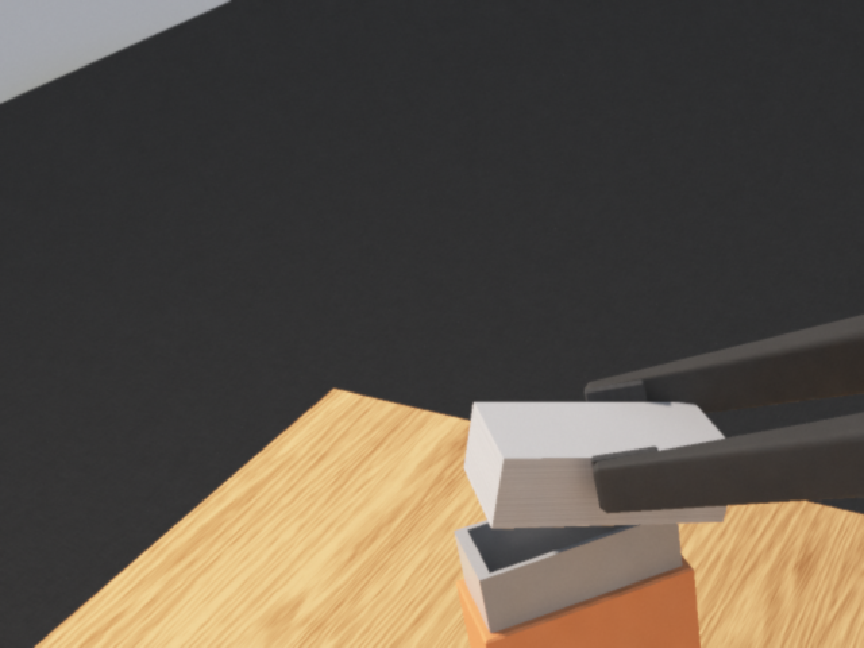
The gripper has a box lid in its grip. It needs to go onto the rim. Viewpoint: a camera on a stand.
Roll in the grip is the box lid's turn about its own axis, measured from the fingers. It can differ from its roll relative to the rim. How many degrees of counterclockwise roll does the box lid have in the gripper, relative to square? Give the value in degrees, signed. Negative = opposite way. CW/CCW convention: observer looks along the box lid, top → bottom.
+17
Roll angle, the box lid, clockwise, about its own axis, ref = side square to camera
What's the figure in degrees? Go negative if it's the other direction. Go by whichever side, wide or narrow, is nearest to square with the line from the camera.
-26
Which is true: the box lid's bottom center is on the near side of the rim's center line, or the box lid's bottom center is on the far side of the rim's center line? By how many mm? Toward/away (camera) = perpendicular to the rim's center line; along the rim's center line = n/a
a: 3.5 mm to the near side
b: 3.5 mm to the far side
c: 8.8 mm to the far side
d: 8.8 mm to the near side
a
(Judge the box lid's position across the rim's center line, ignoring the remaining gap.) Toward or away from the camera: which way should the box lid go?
Away from the camera
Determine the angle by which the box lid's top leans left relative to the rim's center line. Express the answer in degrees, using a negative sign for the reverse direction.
-17
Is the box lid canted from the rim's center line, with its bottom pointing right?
No
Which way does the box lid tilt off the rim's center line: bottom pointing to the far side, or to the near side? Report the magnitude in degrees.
Near side, 6°
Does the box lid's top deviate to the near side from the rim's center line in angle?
No
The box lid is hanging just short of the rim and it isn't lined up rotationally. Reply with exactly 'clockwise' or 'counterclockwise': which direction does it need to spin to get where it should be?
counterclockwise
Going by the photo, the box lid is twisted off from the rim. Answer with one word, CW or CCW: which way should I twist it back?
CCW
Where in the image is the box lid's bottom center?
(591, 495)
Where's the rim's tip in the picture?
(563, 521)
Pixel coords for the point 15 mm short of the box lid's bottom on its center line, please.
(602, 440)
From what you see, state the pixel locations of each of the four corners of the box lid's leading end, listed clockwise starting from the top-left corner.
(463, 468), (678, 466), (722, 523), (491, 529)
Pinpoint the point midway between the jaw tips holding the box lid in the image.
(591, 444)
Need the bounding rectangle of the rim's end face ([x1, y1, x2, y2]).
[453, 467, 677, 580]
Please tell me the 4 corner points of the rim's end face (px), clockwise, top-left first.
(453, 531), (641, 467), (677, 512), (479, 580)
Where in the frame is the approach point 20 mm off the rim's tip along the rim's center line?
(553, 456)
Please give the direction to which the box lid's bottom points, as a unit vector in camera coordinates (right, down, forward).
[-0.12, 0.91, 0.41]
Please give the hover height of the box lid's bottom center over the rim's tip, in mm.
9.6 mm
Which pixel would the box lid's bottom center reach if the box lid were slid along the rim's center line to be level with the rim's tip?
(595, 527)
